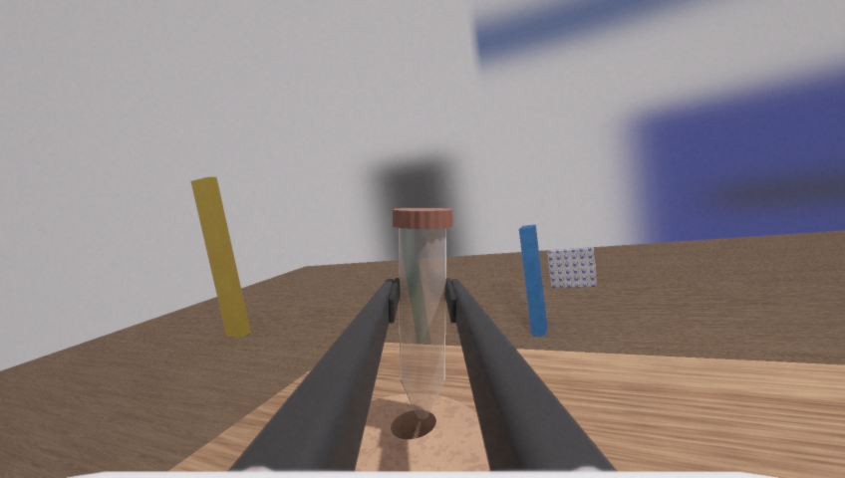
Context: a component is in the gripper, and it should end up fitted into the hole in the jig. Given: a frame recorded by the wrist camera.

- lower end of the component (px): (422, 415)
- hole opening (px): (413, 423)
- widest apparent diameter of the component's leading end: 11 px
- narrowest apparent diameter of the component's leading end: 7 px
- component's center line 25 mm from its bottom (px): (422, 365)
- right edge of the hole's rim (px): (436, 418)
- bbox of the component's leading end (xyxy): [416, 412, 428, 419]
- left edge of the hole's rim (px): (390, 428)
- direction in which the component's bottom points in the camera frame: [0.00, 0.99, 0.13]
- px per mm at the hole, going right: 2.2
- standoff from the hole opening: 0.28 cm
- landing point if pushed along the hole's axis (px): (423, 421)
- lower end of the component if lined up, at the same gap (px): (412, 418)
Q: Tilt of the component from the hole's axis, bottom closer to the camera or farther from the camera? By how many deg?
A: 1 degree farther
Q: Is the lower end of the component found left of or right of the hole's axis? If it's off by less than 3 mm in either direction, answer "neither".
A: right
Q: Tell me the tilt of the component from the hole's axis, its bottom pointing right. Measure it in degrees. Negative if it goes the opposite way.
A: -9
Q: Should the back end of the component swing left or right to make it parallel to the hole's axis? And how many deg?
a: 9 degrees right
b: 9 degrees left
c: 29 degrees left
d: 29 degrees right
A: b
